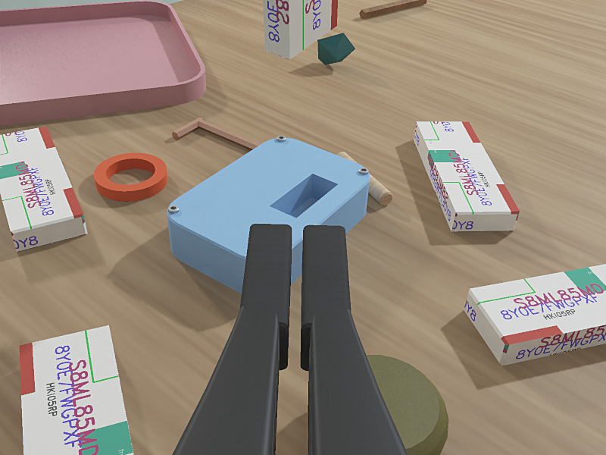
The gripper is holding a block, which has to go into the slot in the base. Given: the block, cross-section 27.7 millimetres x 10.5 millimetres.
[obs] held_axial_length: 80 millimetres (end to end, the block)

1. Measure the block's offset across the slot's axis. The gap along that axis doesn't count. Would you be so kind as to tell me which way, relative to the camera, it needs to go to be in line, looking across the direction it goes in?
Toward the camera
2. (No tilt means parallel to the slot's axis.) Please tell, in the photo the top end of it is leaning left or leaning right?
left
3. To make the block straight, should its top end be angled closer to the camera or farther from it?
It should be angled farther from the camera.
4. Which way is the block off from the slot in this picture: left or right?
left
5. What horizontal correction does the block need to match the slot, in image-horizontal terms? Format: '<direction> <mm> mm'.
right 4 mm
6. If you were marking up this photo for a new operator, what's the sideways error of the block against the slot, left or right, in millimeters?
Left, 4 mm
